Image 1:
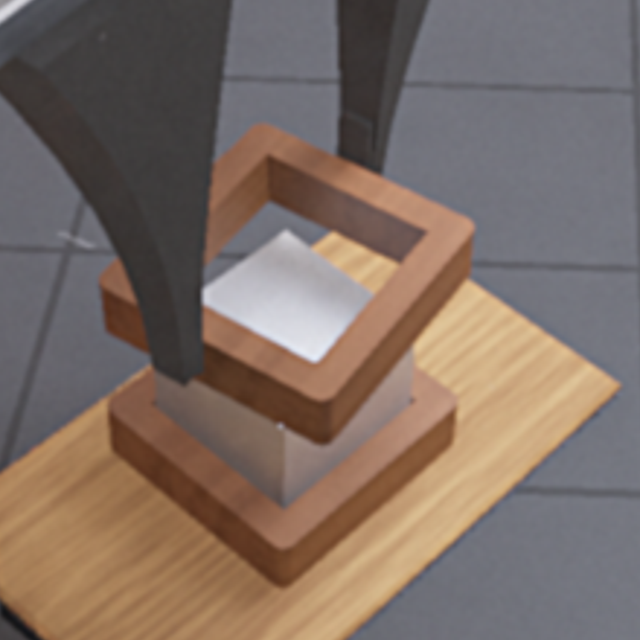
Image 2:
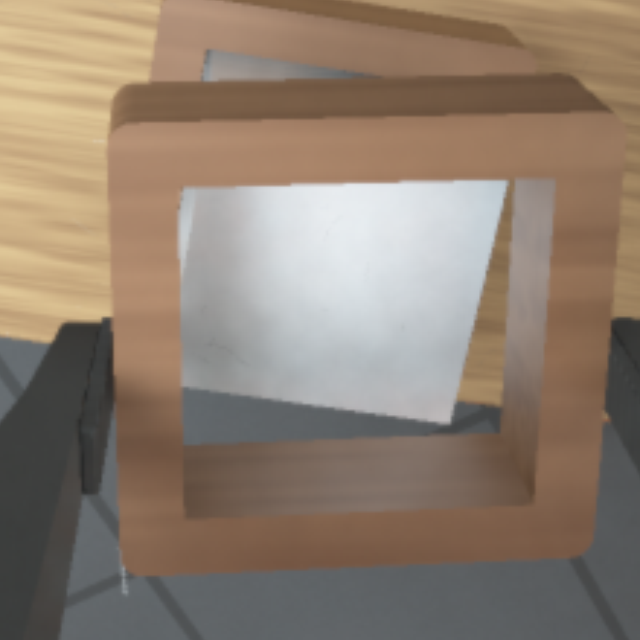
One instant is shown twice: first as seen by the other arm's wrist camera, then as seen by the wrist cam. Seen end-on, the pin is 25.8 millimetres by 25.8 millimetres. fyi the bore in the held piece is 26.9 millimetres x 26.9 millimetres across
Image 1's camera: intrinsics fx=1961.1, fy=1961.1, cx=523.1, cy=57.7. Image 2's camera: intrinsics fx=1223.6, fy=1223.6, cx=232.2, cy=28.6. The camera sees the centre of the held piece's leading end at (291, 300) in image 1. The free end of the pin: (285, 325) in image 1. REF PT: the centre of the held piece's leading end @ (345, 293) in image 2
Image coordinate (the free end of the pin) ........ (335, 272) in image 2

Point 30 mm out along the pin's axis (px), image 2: (384, 485)
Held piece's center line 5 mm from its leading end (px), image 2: (354, 323)

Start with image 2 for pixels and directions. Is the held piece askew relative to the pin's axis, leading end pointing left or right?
Left
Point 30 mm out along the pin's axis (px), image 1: (287, 169)
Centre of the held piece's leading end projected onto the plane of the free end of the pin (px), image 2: (337, 261)

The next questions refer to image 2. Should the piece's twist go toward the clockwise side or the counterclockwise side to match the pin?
clockwise

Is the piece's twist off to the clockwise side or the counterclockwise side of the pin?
counterclockwise
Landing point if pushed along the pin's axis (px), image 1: (290, 329)

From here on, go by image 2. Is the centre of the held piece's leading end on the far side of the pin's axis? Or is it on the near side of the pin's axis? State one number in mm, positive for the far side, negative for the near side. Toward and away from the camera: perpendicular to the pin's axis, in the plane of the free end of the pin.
-1.0
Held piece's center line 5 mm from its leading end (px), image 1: (290, 275)
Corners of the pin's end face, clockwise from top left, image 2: (211, 108), (514, 155), (449, 424), (163, 384)
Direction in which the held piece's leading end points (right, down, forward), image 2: [-0.06, -0.26, 0.96]
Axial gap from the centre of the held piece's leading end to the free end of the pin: 6.0 mm
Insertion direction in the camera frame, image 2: [-0.02, -0.25, 0.97]
